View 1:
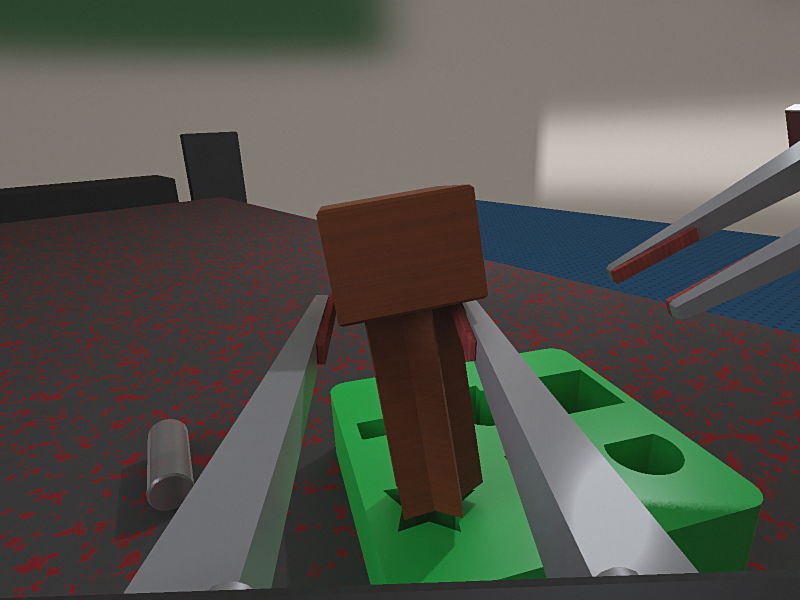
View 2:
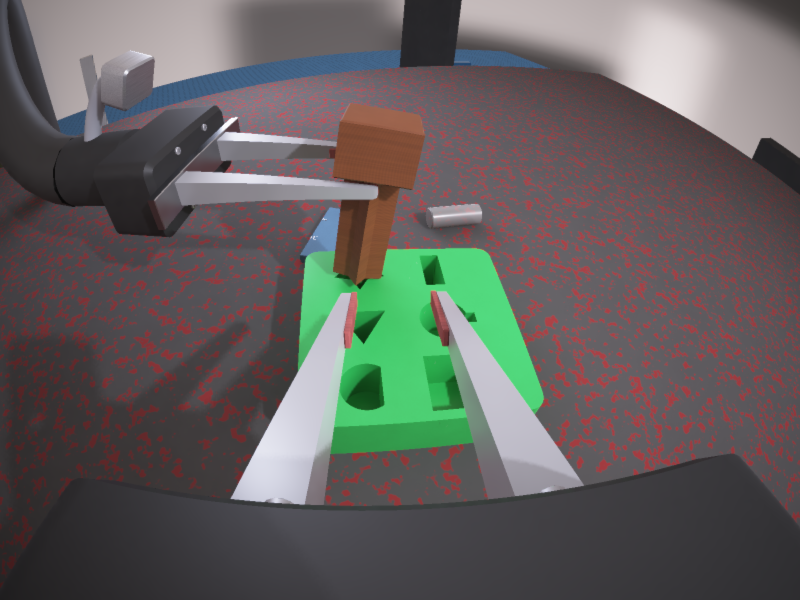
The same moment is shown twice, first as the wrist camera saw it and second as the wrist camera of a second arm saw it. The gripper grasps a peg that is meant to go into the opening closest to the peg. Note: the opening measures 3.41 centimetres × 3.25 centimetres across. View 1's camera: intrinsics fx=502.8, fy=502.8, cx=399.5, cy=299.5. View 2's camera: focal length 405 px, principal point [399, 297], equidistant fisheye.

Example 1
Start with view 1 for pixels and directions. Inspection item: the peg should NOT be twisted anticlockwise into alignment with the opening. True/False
False

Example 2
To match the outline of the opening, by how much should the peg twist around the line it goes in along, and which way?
Anticlockwise, 7°.

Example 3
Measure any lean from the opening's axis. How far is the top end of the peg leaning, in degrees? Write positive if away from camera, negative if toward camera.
+6°

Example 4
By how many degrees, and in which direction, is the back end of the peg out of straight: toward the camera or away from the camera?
6°, away from the camera

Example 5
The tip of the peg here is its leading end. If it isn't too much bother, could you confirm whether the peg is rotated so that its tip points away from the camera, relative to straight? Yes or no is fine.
No

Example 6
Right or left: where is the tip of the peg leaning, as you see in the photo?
right

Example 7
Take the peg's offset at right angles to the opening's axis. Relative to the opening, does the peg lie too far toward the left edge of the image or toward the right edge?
It lies too far toward the right edge.
